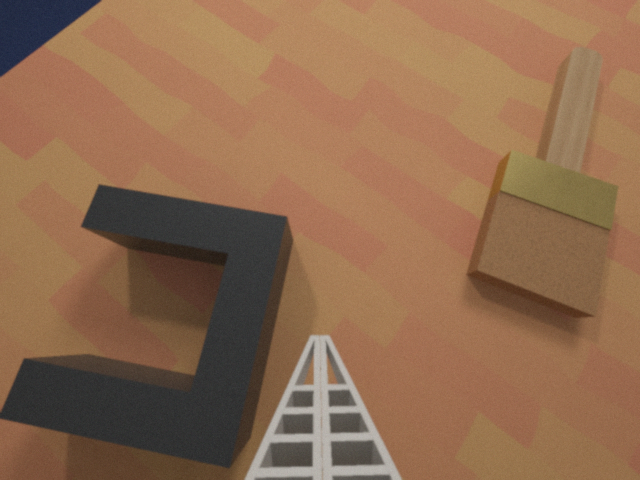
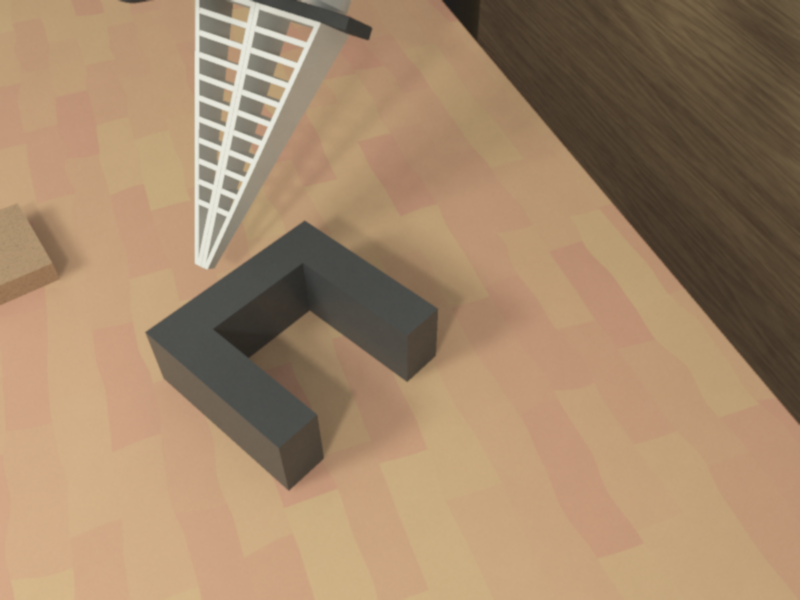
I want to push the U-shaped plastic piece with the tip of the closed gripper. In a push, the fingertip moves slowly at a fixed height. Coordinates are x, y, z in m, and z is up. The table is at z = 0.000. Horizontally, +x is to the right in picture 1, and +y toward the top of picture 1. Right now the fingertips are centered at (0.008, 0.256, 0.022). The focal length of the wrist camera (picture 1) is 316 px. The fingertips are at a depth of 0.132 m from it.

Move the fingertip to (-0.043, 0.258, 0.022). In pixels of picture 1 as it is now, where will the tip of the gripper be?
(198, 334)

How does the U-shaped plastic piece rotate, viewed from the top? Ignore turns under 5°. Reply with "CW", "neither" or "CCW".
CW
